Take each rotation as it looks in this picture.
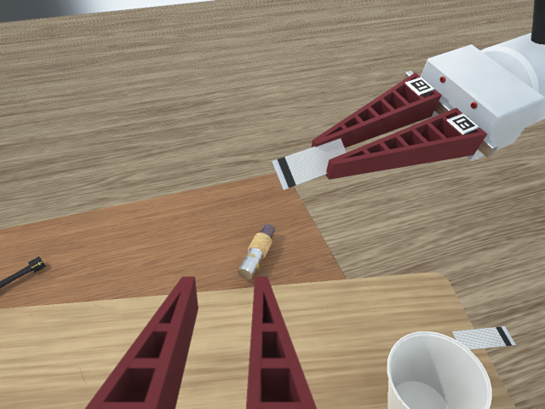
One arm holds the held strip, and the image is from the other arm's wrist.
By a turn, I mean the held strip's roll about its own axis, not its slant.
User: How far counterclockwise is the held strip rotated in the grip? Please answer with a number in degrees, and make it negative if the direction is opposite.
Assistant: -30
